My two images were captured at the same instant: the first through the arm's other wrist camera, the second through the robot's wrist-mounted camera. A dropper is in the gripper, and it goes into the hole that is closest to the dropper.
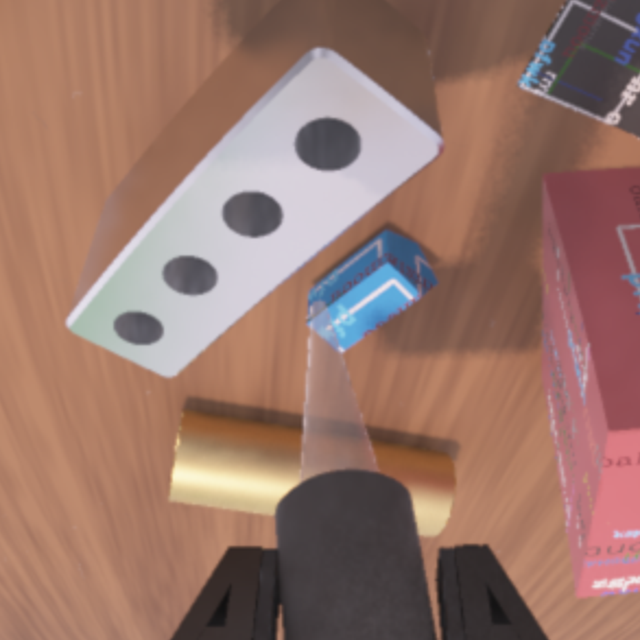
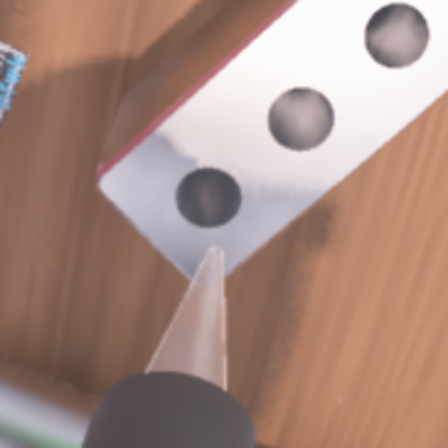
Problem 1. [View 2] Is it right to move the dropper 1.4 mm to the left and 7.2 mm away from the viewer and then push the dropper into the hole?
Not yet. Tilt the dropper's tail end 6° to the right and 4° toward the viewer, pivoting on its leading end. Then make that move, and push it straight in.
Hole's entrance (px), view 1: [328, 145]
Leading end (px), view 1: [319, 306]
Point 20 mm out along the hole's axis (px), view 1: [325, 209]
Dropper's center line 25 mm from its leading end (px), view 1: [333, 424]
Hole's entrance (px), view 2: [208, 198]
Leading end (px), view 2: [215, 252]
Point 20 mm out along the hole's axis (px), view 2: [207, 245]
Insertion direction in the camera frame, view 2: [0.03, -0.26, 0.96]
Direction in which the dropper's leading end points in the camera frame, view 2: [0.14, -0.32, 0.94]
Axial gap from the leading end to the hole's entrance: 36.2 mm
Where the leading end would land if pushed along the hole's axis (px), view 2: [216, 163]
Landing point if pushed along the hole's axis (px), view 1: [324, 174]
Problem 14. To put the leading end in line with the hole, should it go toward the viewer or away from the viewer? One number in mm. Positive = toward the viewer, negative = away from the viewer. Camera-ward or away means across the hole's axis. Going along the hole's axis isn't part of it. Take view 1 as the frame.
7.3
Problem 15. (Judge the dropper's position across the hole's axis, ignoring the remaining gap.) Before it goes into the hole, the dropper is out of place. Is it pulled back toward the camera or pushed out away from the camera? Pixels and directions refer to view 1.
Pushed out
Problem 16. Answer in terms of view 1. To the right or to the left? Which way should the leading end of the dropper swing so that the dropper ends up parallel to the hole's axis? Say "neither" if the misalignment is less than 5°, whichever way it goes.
Right
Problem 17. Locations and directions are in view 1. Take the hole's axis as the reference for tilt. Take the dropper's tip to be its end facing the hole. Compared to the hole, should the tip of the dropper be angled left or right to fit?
Right.
